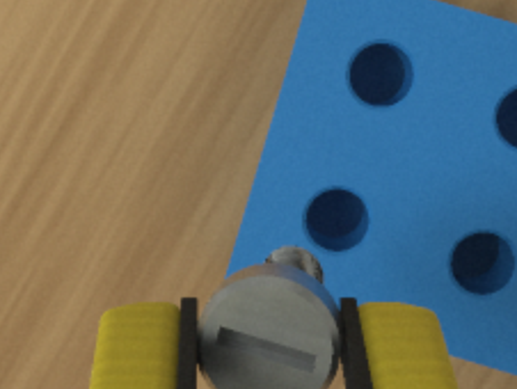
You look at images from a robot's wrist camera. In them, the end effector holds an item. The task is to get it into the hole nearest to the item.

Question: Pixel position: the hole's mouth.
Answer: (337, 220)
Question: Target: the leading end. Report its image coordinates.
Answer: (292, 276)
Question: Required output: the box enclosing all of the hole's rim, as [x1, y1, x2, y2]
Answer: [306, 189, 369, 251]
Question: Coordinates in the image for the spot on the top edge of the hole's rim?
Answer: (337, 189)
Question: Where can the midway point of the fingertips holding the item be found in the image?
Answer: (268, 318)
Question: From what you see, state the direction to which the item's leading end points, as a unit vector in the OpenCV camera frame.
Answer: [0.15, -0.19, 0.97]
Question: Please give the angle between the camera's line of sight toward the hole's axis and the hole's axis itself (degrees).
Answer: 7 deg
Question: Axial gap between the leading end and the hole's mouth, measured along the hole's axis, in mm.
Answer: Hard to tell when looking along the axis: roughly 22 to 38 mm. A look from the side would settle it.
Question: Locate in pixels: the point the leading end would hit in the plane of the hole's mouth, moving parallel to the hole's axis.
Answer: (292, 240)
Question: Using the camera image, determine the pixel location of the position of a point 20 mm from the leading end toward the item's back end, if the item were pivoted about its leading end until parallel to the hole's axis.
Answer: (292, 317)
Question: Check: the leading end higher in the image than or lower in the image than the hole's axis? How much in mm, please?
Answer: lower, 2.2 mm
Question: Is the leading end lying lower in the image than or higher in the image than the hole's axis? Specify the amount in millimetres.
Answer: lower, 2.2 mm
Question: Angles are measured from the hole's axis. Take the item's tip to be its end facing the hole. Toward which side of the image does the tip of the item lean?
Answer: Right
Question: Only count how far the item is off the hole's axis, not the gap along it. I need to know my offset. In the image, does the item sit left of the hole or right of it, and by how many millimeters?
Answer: Left of it, 4.9 mm
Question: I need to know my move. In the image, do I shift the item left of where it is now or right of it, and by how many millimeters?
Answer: Right of it, 4.9 mm
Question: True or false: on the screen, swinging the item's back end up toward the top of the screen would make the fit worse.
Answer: False
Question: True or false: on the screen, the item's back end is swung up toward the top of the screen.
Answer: False
